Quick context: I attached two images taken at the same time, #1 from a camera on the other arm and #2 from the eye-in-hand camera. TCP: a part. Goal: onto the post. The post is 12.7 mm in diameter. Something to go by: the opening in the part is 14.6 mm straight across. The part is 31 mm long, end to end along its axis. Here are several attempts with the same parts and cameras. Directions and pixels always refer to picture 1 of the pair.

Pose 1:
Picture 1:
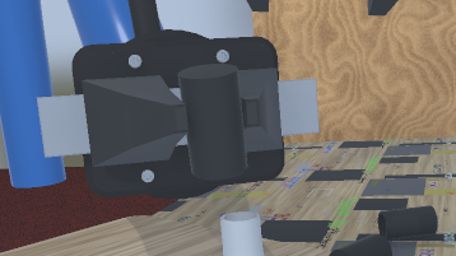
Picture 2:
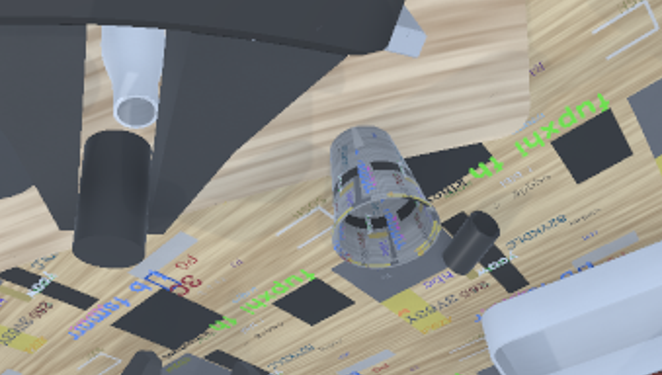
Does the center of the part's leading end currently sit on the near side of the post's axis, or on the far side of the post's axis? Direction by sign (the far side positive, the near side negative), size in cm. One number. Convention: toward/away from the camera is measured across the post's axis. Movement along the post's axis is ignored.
-0.08
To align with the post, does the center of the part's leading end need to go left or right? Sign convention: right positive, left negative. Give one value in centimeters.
0.49
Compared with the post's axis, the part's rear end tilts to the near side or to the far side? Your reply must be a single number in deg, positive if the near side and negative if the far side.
12.0
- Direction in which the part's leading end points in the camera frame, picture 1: [0.08, 0.89, 0.44]
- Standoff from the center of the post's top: 1.58 cm

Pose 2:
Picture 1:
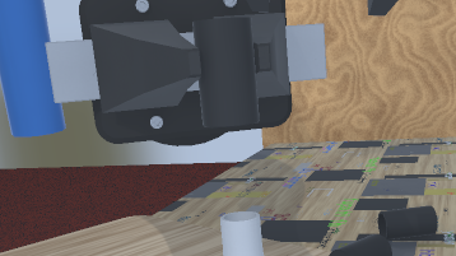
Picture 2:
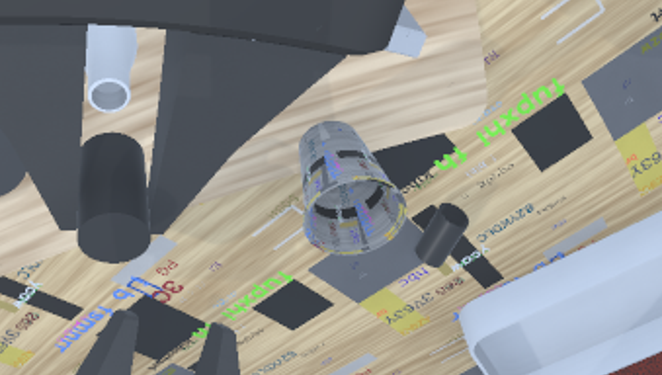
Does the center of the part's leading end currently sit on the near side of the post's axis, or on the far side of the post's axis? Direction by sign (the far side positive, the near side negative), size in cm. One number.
0.00
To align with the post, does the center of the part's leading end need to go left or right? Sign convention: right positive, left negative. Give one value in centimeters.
0.00
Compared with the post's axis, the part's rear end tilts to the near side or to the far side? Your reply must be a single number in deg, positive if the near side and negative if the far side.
0.0
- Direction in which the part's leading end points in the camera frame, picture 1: [0.08, 0.97, 0.25]
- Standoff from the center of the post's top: 2.93 cm

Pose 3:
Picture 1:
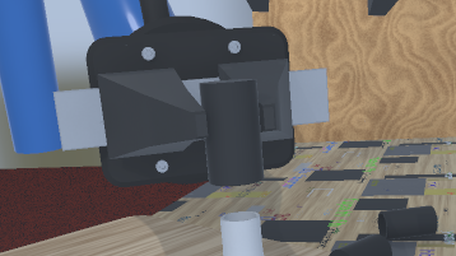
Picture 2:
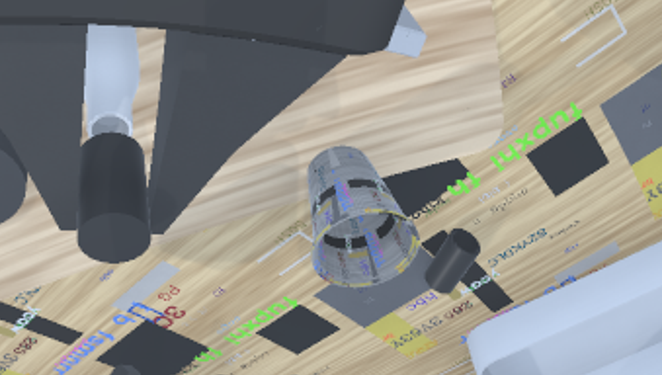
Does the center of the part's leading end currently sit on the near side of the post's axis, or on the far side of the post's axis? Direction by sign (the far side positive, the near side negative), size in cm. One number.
-0.01
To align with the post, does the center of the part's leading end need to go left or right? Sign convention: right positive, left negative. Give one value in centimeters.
0.00
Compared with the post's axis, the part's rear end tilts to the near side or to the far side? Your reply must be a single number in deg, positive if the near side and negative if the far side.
0.0
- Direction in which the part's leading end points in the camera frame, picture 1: [0.07, 0.97, 0.25]
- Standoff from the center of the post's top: 1.16 cm
